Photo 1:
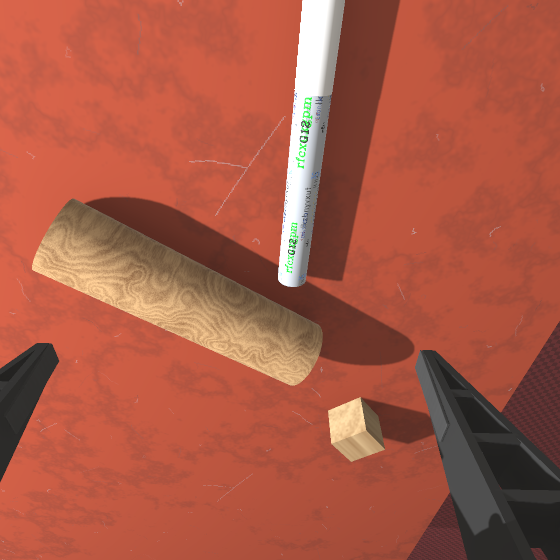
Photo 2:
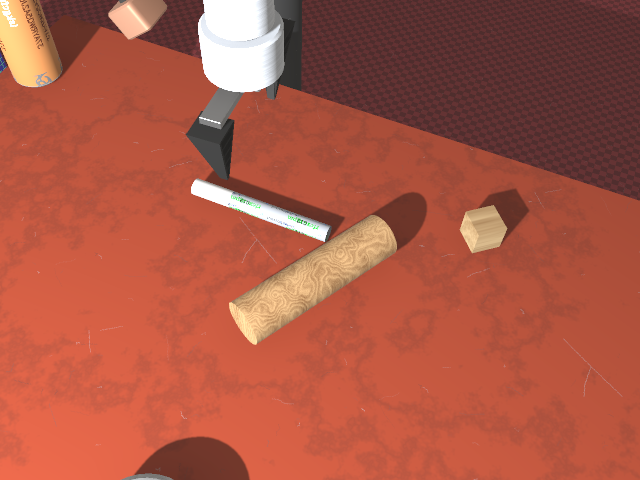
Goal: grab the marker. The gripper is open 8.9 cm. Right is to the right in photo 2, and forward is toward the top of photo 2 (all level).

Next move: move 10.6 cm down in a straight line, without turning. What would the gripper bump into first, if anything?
Nothing
